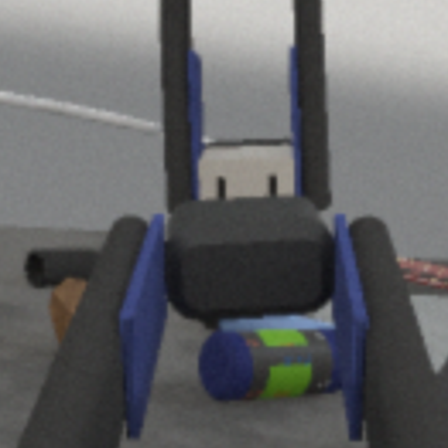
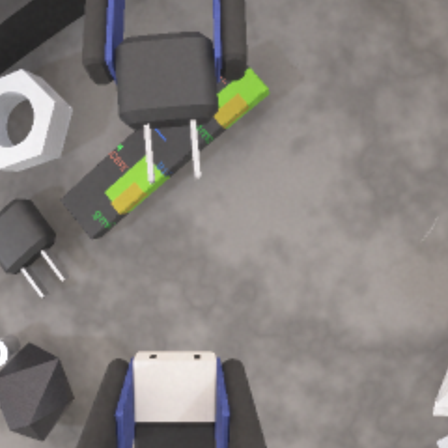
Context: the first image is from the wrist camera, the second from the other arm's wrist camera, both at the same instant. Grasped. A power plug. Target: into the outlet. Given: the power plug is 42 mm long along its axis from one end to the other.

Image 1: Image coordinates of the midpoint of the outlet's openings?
(247, 188)
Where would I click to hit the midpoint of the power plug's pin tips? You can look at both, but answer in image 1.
(239, 220)
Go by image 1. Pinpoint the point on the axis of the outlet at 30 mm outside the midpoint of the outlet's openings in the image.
(243, 217)
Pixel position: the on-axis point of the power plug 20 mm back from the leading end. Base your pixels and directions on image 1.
(244, 243)
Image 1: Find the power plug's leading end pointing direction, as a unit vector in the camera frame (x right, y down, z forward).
[-0.09, -0.09, 0.99]
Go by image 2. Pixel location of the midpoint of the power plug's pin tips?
(174, 181)
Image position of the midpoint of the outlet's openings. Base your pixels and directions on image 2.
(175, 356)
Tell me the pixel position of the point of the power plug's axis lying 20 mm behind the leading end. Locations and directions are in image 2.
(168, 111)
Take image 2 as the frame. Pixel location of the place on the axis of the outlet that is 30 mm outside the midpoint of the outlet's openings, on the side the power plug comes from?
(175, 252)
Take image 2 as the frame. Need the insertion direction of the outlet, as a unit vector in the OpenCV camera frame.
[0.00, 1.00, 0.08]
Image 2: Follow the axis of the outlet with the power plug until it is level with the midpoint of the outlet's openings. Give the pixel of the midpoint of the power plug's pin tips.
(175, 359)
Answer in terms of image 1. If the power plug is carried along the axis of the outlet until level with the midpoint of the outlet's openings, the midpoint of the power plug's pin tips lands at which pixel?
(246, 171)
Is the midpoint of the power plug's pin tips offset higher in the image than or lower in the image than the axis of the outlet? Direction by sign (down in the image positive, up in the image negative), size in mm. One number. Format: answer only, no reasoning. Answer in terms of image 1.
-4.3
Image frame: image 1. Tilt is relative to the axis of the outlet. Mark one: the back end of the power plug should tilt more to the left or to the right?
left
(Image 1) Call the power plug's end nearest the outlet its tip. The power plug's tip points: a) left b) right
a
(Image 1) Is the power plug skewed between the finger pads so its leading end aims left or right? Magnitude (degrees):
4° left
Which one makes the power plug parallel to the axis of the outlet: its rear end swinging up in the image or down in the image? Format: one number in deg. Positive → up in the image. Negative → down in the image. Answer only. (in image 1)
-2
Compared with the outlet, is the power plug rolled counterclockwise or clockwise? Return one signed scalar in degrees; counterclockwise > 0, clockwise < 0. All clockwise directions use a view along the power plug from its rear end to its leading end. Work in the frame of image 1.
0
